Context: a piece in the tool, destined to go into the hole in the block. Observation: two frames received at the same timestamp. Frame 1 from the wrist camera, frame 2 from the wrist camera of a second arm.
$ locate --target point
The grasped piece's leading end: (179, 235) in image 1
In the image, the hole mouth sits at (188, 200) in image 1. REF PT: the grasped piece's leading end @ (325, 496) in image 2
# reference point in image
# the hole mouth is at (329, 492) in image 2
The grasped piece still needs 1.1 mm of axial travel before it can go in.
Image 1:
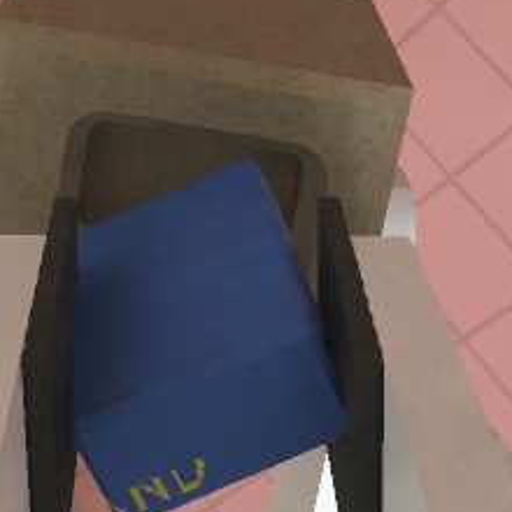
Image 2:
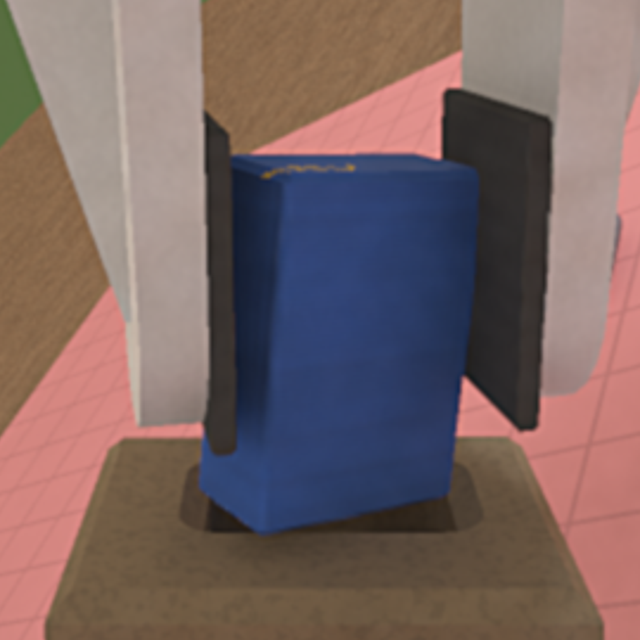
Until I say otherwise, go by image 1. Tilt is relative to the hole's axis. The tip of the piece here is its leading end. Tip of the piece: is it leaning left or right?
Left.
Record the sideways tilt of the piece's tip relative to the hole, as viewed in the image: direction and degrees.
Left, 5°
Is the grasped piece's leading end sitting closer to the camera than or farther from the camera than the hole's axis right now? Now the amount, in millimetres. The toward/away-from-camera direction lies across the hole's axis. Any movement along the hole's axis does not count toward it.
farther, 3 mm
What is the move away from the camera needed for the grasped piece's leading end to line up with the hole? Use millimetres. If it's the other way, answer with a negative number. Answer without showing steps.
-3
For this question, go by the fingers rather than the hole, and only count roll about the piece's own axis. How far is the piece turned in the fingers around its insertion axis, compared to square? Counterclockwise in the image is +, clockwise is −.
23°
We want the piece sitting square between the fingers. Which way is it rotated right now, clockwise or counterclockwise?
Right now it's rotated counterclockwise, by 23°.
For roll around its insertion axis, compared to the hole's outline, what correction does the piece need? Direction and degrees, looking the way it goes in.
Clockwise 34°
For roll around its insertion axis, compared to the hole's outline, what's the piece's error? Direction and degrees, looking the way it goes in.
Counterclockwise 34°
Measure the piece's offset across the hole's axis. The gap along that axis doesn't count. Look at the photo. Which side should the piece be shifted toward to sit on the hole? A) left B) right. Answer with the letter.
B
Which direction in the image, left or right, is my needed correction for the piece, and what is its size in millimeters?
Right, 1 mm
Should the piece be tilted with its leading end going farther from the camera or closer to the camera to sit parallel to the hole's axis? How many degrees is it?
closer, 1°
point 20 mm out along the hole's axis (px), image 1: (191, 324)
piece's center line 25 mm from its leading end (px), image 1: (211, 406)
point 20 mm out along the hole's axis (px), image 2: (329, 266)
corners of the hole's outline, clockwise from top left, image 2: (210, 465), (445, 464), (462, 521), (201, 522)
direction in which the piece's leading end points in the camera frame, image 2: [-0.08, 0.97, 0.24]
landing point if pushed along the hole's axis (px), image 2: (325, 508)
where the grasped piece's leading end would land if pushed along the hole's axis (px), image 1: (179, 229)
